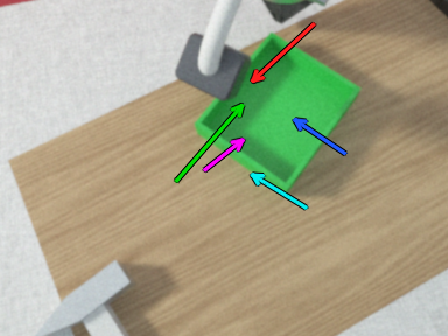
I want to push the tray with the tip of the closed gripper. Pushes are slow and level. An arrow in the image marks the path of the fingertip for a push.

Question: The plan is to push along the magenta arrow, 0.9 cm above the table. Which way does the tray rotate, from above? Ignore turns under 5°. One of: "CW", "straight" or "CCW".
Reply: straight
